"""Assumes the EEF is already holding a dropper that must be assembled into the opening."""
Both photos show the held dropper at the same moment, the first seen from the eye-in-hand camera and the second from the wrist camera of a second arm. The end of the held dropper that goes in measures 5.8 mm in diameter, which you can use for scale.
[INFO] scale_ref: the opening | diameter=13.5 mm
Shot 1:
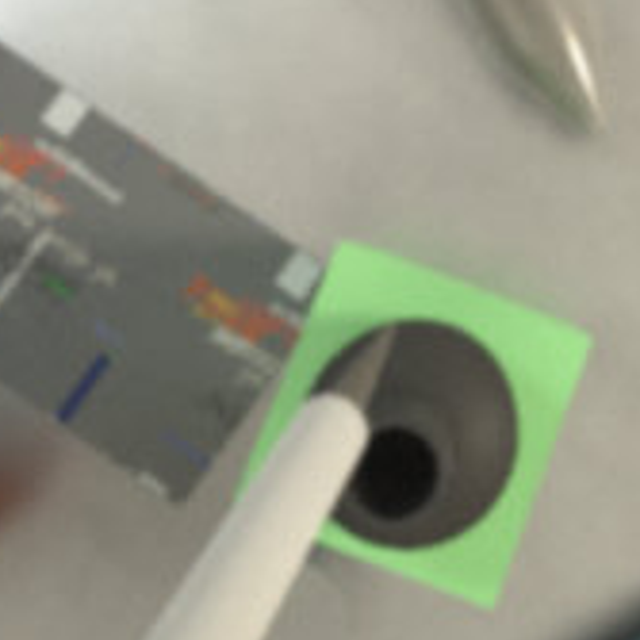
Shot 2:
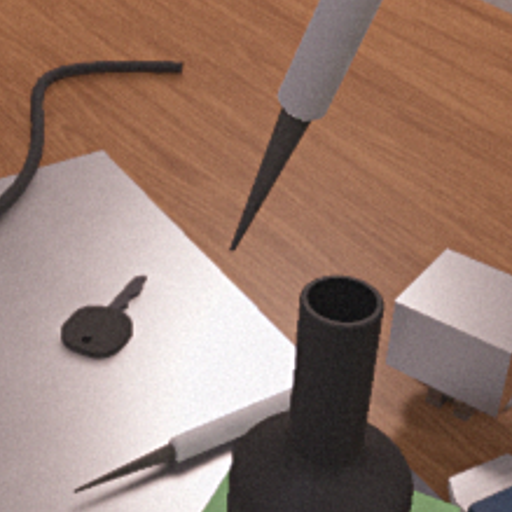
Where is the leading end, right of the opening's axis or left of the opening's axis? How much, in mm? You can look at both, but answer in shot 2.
21.4 mm left
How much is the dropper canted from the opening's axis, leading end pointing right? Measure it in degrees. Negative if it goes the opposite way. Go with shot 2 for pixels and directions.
-17
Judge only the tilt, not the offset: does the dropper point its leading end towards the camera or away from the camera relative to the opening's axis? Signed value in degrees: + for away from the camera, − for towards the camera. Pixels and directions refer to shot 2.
8
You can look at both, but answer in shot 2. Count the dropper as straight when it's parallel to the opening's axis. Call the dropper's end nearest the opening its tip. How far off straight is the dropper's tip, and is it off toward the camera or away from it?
8°, away from the camera
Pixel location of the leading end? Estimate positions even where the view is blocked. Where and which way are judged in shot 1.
(391, 326)
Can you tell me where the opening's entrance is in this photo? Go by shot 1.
(393, 473)
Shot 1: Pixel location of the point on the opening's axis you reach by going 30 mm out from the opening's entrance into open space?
(380, 505)
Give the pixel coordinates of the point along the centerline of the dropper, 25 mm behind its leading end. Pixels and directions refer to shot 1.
(352, 392)
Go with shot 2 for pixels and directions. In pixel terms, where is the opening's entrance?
(342, 299)
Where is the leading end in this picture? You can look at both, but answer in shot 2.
(232, 249)
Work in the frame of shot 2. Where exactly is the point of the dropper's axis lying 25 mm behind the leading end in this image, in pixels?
(277, 154)
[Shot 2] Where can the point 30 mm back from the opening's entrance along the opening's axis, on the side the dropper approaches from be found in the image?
(358, 166)
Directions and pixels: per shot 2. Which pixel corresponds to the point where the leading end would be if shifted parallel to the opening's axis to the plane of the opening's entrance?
(230, 291)
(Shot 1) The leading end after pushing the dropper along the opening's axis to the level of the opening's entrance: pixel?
(395, 323)
